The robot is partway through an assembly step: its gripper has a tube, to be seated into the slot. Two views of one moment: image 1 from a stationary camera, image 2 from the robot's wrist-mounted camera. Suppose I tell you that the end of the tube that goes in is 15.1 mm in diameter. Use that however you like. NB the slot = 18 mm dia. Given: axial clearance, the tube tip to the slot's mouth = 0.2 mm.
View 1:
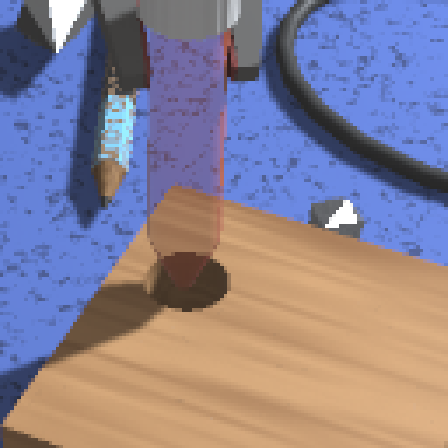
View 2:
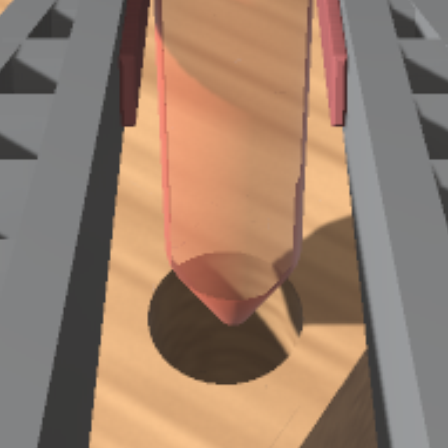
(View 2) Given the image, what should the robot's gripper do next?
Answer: It's lined up and straight, so guide it straight in.
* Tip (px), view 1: (183, 282)
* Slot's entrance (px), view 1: (187, 280)
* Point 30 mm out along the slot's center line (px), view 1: (189, 171)
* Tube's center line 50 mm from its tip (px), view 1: (187, 92)
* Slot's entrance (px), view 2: (225, 316)
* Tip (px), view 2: (233, 311)
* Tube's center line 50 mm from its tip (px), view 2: (233, 17)
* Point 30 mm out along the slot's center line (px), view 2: (224, 153)
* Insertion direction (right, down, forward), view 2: [0.00, 0.71, 0.71]
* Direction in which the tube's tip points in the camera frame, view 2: [0.00, 0.71, 0.71]
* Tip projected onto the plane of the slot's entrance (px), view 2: (233, 311)
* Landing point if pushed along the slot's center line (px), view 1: (183, 283)
